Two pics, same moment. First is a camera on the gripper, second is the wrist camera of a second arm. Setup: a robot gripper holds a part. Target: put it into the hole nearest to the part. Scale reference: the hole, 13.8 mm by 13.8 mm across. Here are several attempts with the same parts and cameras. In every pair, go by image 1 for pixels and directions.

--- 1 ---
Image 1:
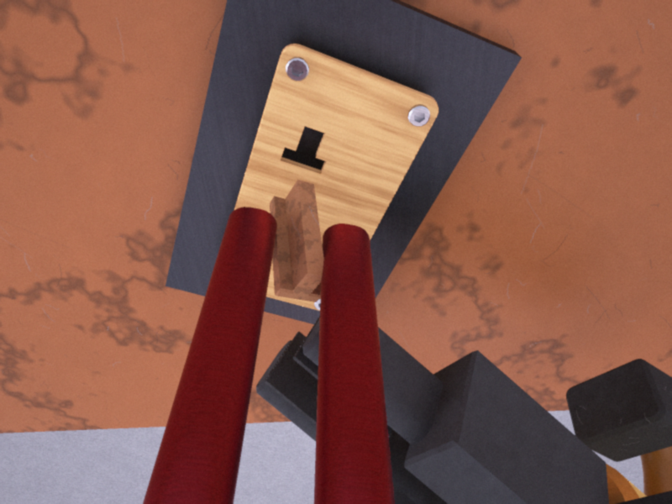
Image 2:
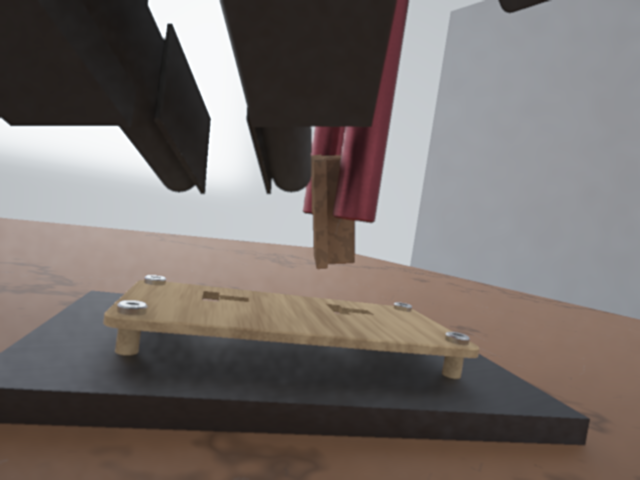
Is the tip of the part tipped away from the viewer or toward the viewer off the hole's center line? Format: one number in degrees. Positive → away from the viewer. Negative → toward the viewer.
-15

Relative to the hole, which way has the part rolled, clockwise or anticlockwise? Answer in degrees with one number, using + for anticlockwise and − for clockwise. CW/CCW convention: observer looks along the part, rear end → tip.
-7
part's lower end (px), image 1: (296, 194)
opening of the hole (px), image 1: (307, 149)
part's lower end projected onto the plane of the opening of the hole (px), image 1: (299, 169)

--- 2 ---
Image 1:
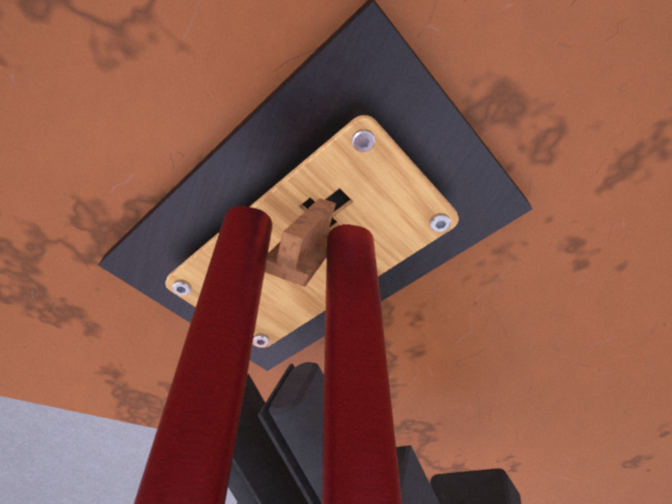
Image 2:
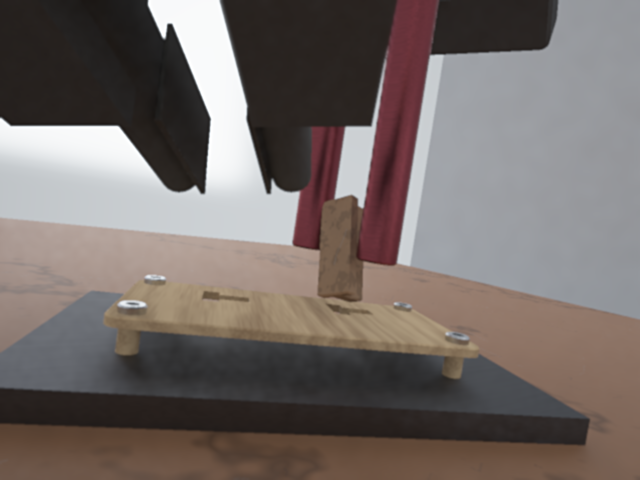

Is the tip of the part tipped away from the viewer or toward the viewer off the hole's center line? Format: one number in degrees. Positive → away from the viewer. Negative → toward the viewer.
17

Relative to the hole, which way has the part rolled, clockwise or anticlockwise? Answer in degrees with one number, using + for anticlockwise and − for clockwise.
35
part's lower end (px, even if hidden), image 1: (323, 218)
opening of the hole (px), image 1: (330, 207)
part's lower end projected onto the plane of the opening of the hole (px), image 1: (323, 212)

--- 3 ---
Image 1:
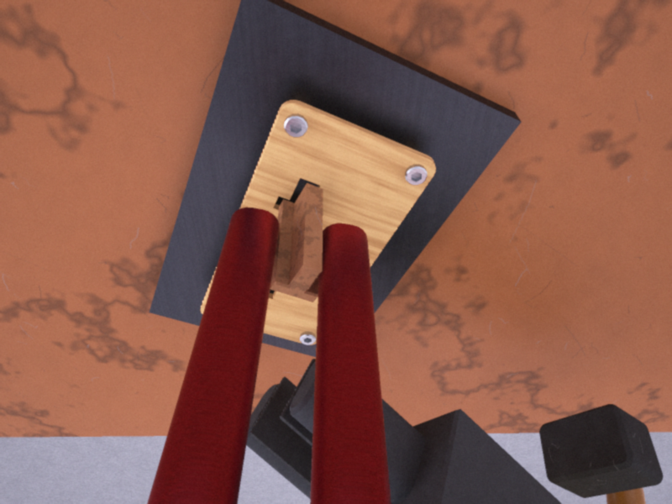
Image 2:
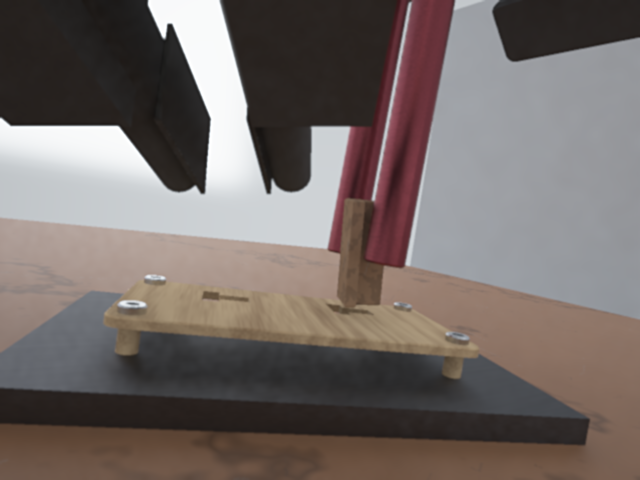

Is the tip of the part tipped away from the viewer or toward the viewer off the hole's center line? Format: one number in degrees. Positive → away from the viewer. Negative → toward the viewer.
-5

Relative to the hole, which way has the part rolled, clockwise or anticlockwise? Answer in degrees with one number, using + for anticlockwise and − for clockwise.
-3
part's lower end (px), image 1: (306, 199)
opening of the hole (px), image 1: (301, 199)
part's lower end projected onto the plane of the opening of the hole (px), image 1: (306, 194)

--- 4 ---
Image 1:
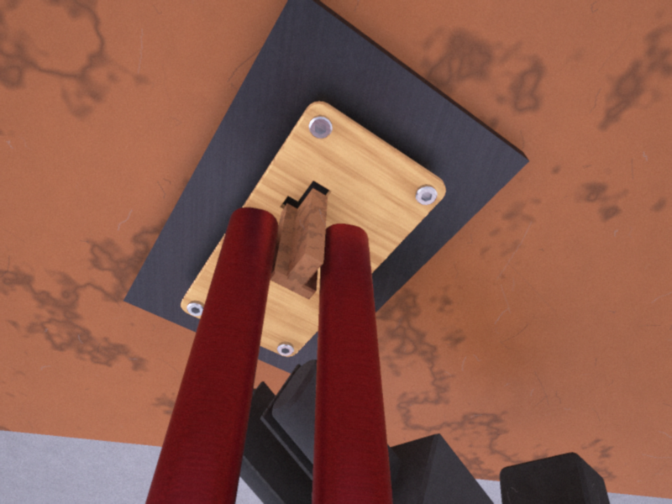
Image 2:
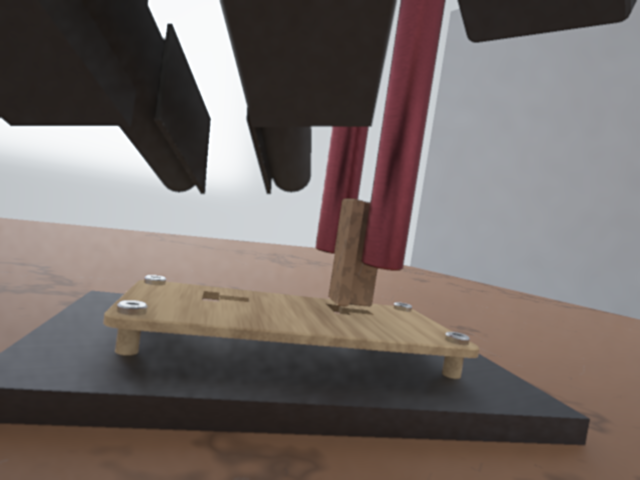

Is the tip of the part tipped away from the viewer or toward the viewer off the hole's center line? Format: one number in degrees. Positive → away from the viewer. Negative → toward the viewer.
0

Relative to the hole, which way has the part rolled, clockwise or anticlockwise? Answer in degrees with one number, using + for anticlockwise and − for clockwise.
0
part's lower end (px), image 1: (309, 206)
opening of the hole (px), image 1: (310, 202)
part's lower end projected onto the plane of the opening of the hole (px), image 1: (309, 202)
